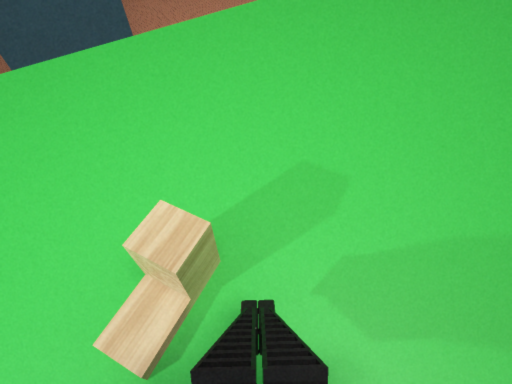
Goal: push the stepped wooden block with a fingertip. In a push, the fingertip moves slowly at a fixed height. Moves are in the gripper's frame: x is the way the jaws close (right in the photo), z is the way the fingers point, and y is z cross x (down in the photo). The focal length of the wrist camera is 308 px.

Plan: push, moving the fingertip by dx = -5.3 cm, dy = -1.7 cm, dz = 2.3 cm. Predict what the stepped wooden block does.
It slides along with almost no turn.

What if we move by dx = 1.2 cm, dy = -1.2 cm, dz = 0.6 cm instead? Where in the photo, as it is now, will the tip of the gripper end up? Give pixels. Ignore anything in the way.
(278, 287)

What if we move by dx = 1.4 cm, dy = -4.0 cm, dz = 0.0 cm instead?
(282, 249)
